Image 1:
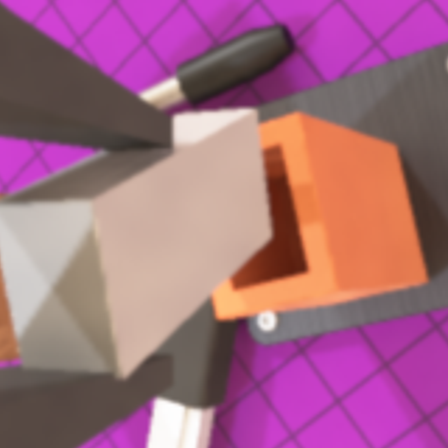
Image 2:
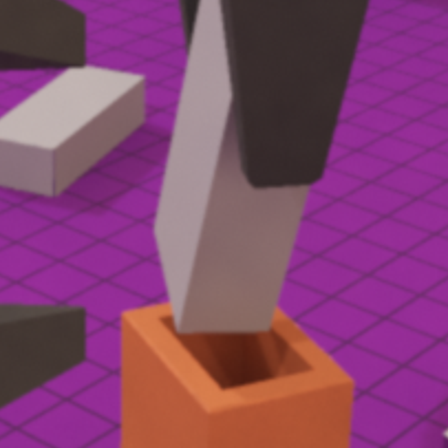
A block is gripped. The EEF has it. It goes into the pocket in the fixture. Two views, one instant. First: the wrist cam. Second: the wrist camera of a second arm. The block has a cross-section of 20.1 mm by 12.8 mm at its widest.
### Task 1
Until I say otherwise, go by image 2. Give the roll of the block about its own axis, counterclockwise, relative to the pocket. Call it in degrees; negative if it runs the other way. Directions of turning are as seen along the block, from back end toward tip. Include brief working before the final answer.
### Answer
Across its tip, its midline runs from [165, 280] to [254, 279]
Matched to the pocket, that would run from [168, 288] to [250, 272]
So it's rolled about 13° clockwise
Answer: -13
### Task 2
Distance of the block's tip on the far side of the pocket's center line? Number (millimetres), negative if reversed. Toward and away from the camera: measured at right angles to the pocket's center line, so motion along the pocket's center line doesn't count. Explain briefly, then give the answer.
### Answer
Image 2: tip at [209, 280], pocket at [234, 343]
Image 1: tip at [225, 175], pocket at [256, 218]
Let g be the gap along the axis, d the offset away from image 2's camera, and s the offset to the right in image 2
s ≈ -3.7 mm
In image 2 it looks 8.6 mm out along the axis: 0.87 g + 0.5 d = 8.6
In image 1 it looks -6.3 mm across the axis (down is positive): -0.99 d + 0.15 s = -6.3
Solving: g = 6.5 mm, d = 5.8 mm
Answer: +5.8
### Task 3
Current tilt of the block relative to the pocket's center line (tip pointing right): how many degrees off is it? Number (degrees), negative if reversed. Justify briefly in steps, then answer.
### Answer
Tip at [209, 280]
20 mm back along its center line: [235, 174]
If it were straight, that would be at [213, 149]
The difference has a component of 22.2 px right
At about 7.5 px/mm, that's 22.2 / 7.5 = 3.0 mm
Its back end leans asin(3.0 / 20) = 9° that way, so its tip points left
Answer: -9
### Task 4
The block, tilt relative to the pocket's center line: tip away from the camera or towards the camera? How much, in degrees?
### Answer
away, 17°
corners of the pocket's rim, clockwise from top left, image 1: [205, 166], [281, 142], [310, 272], [232, 291]
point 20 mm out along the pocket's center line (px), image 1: [198, 213]
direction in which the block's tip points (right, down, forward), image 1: [0.38, -0.31, 0.87]
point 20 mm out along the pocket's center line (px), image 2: [239, 213]
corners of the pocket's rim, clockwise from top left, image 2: [157, 317], [244, 300], [315, 369], [222, 390]
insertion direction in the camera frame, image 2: [-0.01, 0.91, 0.42]
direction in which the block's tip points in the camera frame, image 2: [-0.14, 0.73, 0.67]
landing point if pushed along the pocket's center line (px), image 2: [208, 321]
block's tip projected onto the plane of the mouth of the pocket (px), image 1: [244, 178]
